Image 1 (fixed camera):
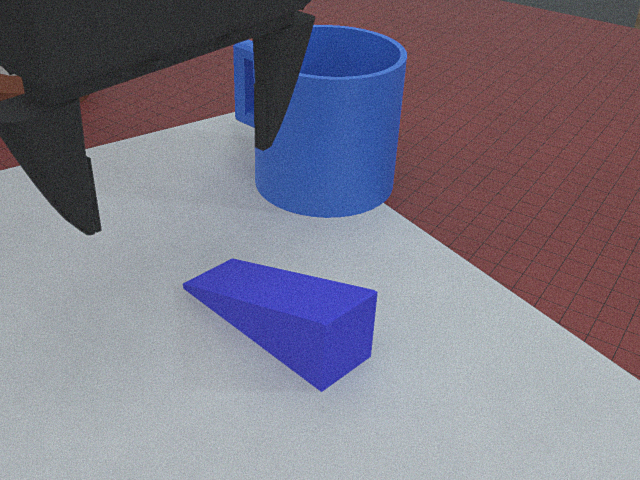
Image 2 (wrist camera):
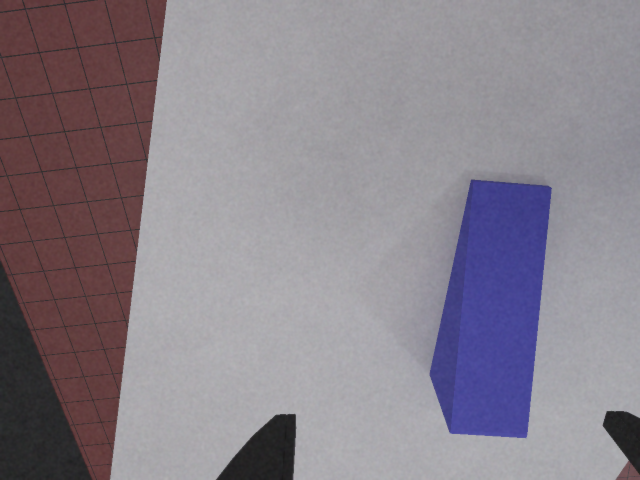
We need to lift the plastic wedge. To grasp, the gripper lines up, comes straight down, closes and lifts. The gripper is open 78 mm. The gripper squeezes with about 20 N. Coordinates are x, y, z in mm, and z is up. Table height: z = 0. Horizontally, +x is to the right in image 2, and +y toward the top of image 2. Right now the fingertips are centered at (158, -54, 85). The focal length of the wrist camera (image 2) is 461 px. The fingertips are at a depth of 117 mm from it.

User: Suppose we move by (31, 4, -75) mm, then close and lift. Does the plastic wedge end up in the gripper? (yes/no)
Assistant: yes

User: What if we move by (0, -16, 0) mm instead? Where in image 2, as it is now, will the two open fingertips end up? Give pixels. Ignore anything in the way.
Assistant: (297, 467) and (589, 464)

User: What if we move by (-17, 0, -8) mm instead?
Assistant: (234, 397) and (523, 395)
